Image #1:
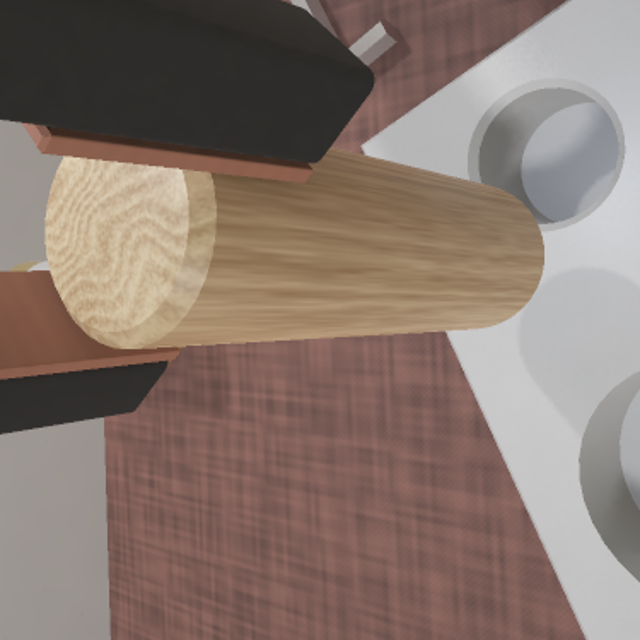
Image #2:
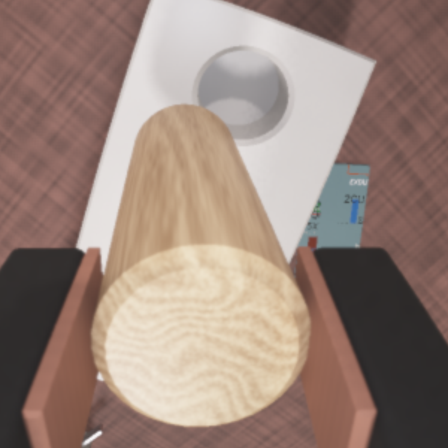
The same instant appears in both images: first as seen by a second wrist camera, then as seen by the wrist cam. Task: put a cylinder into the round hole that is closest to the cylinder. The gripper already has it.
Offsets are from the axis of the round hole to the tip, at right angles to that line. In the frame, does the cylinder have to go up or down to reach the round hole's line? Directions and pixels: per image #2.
It has to go up in the frame.

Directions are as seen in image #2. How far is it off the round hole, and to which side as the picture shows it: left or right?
18.3 mm to the left

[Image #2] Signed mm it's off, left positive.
18.3 mm

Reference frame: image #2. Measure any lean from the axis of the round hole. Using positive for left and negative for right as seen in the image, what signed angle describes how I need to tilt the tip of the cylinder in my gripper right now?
-3°
